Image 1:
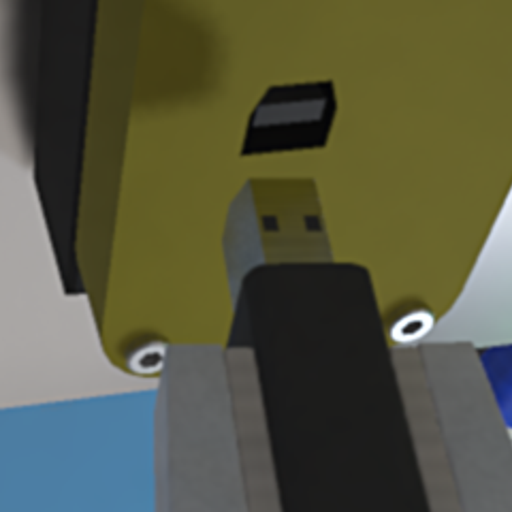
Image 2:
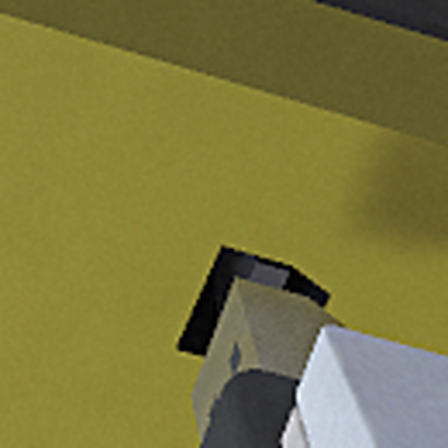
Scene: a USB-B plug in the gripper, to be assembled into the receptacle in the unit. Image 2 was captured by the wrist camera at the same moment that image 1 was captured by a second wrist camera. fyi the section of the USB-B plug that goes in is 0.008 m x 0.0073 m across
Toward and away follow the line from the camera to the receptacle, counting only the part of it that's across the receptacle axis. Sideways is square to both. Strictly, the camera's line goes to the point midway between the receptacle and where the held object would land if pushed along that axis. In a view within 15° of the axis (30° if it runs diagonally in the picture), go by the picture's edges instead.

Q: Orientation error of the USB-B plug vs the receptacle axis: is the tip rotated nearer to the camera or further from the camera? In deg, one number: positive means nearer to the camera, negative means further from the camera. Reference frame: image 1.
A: -5

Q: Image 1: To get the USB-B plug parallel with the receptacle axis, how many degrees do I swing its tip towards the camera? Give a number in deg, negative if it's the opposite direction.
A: 5

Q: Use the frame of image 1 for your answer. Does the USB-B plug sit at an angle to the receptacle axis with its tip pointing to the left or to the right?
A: Right

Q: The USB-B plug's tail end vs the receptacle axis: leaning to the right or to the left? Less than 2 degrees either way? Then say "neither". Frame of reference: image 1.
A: Left

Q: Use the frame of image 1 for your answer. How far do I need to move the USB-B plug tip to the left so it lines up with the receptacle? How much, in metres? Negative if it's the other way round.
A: -0.0045

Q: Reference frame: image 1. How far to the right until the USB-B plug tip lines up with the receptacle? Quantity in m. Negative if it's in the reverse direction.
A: 0.0045
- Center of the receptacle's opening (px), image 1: (291, 118)
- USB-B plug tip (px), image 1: (273, 208)
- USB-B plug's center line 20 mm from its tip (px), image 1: (309, 386)
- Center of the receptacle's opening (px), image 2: (256, 314)
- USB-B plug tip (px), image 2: (272, 351)
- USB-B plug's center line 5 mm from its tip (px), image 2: (285, 396)
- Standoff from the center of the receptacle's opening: 0.0095 m
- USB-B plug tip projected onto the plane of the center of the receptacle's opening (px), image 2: (258, 254)
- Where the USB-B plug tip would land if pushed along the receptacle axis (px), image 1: (243, 136)

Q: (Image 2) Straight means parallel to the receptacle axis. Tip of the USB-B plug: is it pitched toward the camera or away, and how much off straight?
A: Away, 8°

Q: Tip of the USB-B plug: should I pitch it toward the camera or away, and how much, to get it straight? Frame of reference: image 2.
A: Toward, 8°

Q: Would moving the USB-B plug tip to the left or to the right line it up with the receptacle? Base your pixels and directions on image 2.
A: Left

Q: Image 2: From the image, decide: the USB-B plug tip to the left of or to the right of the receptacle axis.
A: Right
